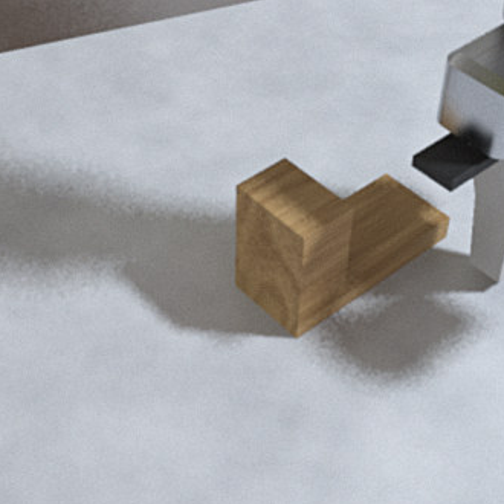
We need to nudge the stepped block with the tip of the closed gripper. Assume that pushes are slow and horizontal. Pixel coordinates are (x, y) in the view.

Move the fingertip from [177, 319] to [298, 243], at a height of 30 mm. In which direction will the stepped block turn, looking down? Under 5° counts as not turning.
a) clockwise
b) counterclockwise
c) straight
c

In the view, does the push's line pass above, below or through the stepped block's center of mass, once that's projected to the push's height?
Through it

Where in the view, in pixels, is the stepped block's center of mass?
[318, 244]

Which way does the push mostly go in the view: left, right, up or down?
right
